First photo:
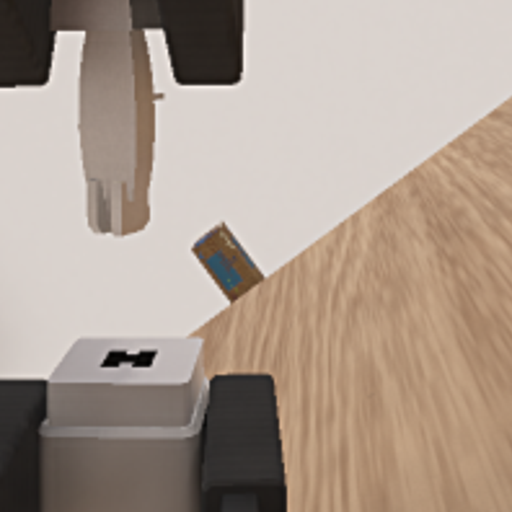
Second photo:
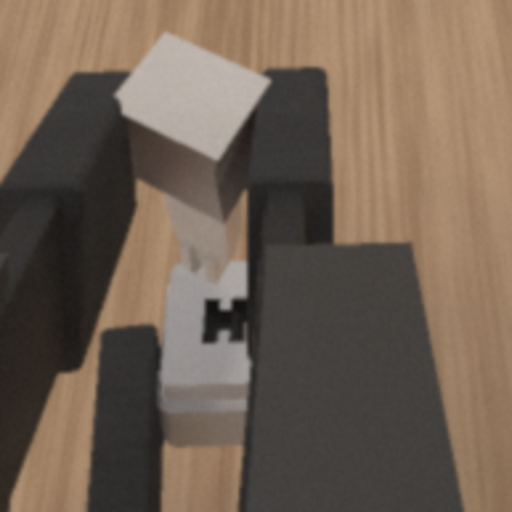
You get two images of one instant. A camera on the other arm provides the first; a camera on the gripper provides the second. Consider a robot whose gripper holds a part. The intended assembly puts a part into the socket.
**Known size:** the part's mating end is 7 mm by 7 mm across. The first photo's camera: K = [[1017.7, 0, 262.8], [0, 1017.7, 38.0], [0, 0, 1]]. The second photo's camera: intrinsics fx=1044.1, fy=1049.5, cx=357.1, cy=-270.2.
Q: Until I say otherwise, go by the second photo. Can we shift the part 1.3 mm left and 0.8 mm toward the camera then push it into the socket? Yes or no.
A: No. That move goes the wrong way. Turn the part 29° counterclockwise, as seen from its rear end. Move the part 1.3 mm right and 0.8 mm toward the camera. Then guide it straight in.
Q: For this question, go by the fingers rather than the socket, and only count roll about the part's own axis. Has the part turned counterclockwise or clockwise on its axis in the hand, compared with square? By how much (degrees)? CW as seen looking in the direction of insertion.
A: 29° clockwise
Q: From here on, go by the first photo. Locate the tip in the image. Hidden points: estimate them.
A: (118, 231)
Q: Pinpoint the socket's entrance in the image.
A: (129, 358)
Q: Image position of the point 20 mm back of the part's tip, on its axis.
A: (116, 106)
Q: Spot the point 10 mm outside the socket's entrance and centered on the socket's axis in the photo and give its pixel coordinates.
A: (128, 296)
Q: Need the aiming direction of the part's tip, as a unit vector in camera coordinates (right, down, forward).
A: [0.02, 1.00, 0.02]
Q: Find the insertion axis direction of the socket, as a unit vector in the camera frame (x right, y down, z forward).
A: [0.01, 1.00, 0.02]
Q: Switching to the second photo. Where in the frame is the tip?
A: (210, 262)
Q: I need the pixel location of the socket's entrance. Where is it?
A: (224, 320)
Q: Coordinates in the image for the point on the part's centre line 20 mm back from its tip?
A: (203, 199)
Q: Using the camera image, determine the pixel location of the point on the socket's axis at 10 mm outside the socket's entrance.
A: (221, 293)
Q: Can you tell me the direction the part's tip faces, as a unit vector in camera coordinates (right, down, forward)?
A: [-0.02, 0.81, 0.59]
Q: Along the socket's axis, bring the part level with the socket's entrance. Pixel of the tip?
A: (217, 317)
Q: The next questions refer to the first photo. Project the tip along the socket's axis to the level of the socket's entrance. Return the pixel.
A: (121, 357)
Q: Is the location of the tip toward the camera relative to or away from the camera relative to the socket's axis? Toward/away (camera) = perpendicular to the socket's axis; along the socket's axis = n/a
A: away
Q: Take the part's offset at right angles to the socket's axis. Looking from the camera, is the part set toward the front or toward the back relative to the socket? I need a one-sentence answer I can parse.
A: It is set toward the back.
